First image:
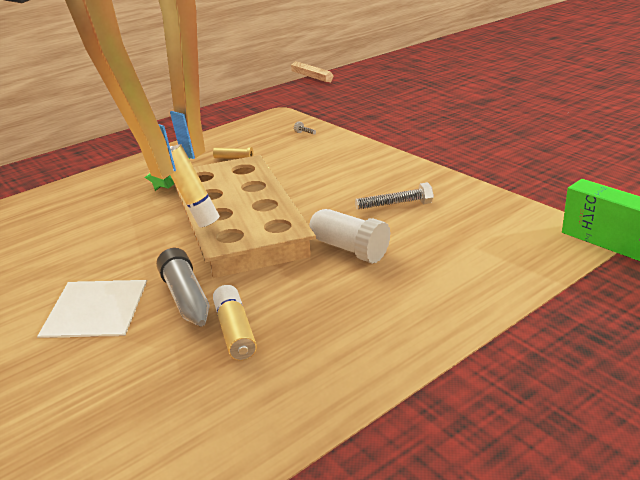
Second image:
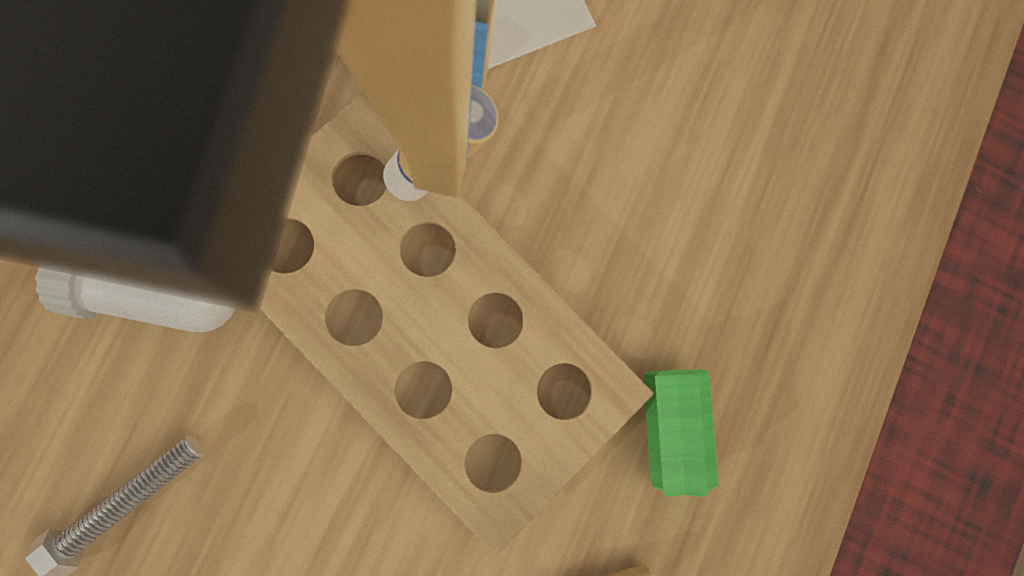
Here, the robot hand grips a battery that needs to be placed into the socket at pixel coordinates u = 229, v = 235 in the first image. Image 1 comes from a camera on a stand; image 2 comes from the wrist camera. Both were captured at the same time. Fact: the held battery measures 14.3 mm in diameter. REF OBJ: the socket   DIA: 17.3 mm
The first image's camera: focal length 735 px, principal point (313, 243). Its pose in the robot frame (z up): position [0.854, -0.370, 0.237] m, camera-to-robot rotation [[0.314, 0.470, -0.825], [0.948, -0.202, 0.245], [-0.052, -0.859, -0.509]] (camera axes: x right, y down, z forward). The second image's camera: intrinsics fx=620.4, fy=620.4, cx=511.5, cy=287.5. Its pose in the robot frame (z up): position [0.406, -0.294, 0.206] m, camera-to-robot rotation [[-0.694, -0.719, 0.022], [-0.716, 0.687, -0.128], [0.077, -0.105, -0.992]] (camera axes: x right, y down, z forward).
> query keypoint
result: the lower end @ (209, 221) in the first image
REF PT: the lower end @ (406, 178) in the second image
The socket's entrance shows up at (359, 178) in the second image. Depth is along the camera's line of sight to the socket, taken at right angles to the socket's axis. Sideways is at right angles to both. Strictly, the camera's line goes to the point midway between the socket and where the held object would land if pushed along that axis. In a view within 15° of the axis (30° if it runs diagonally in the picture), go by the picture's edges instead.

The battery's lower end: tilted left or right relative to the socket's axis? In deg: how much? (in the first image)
19.6 deg right

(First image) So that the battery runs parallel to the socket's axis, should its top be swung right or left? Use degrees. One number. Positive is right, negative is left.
19.6

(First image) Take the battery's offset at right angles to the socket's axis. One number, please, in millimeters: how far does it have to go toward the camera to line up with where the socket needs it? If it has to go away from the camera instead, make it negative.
+9.8 mm

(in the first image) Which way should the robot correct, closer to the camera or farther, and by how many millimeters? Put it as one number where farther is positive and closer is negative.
-9.8 mm

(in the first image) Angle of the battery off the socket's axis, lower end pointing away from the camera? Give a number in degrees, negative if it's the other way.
-10.9

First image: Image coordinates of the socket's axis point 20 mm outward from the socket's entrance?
(226, 206)

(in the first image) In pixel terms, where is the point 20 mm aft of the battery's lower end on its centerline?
(194, 193)

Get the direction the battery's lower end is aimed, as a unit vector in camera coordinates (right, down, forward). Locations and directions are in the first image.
[0.41, 0.84, 0.36]

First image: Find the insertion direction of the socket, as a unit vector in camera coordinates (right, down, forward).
[0.05, 0.86, 0.51]

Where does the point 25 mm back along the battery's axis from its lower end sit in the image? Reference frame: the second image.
(434, 149)

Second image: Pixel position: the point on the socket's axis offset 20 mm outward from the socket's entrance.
(347, 158)

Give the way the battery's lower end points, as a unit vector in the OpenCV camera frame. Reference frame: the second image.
[-0.45, 0.15, 0.88]

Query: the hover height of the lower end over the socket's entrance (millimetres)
6.3

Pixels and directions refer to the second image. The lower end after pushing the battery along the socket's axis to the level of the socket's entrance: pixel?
(408, 184)

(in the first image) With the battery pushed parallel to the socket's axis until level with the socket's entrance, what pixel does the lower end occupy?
(210, 230)

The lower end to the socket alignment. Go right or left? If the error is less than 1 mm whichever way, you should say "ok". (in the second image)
left

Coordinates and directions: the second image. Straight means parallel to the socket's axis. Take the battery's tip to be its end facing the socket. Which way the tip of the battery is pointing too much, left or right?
It points too much to the left.
